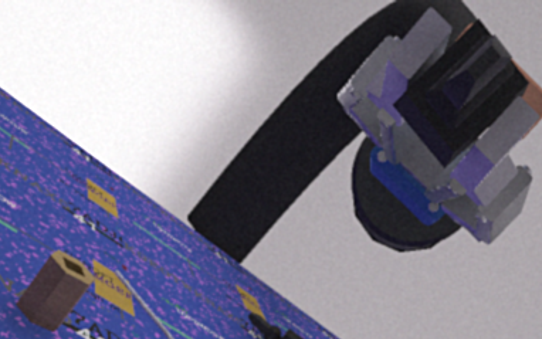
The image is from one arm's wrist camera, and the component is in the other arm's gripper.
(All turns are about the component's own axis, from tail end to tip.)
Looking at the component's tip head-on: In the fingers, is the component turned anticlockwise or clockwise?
Clockwise

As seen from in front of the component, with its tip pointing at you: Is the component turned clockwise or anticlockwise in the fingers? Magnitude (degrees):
Clockwise, 5.3°

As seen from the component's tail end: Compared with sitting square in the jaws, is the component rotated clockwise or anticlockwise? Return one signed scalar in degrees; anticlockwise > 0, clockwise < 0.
5.3

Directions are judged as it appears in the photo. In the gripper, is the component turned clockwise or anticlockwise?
Clockwise
